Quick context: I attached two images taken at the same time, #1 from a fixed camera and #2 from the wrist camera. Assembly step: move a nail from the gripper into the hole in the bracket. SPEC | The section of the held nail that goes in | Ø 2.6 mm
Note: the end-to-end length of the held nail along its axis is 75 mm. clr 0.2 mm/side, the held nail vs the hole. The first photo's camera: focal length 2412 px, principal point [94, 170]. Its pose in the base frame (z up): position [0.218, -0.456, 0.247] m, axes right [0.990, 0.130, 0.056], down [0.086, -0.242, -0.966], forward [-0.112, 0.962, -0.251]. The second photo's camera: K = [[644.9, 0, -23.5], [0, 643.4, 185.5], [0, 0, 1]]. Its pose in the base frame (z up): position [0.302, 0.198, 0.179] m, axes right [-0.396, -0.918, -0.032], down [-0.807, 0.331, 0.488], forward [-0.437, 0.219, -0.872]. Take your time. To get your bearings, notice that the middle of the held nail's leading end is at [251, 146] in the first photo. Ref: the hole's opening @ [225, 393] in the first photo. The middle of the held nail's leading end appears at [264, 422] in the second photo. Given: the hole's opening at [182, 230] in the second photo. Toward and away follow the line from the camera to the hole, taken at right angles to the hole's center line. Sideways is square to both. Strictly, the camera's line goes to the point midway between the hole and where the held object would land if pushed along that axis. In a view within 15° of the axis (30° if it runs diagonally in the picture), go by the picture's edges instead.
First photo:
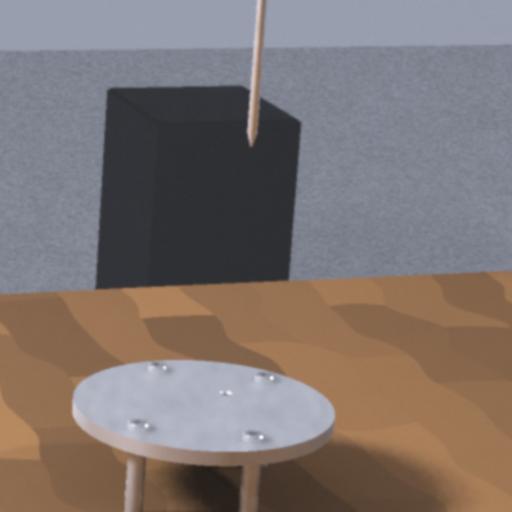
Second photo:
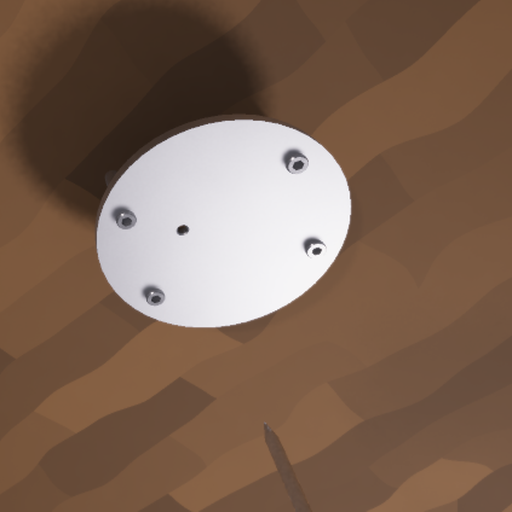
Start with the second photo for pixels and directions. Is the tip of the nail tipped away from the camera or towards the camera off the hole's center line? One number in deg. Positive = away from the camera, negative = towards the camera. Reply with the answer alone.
0
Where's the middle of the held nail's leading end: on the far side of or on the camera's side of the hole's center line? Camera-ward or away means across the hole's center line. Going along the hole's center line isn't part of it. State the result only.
Camera's side
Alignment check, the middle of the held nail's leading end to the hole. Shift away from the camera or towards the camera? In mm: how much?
Away, 2.1 mm
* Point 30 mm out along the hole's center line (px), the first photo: [233, 292]
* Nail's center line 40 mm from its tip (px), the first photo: [261, 3]
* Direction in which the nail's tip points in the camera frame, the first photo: [-0.06, 0.97, 0.25]
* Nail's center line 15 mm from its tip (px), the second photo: [294, 491]
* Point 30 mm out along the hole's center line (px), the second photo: [211, 294]
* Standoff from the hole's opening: 72.0 mm
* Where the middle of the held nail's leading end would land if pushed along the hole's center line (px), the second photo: [177, 225]
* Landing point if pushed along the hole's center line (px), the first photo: [233, 393]
